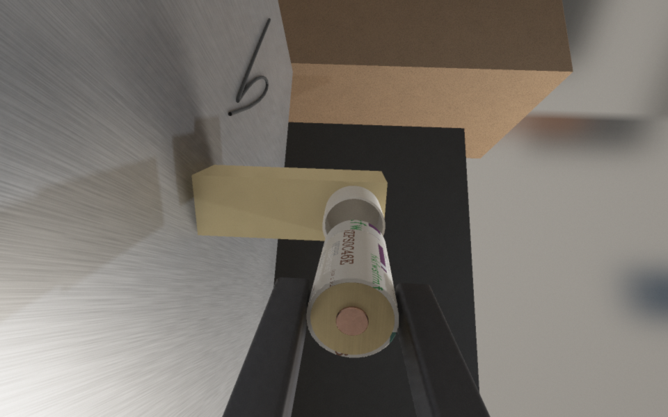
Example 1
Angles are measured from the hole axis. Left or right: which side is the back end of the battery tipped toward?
Left
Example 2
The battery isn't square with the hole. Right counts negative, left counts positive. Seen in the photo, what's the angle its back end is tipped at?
2.2°
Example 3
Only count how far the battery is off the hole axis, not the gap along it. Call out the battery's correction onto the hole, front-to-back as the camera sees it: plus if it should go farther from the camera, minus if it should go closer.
-6.1 mm
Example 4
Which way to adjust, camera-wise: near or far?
Near.
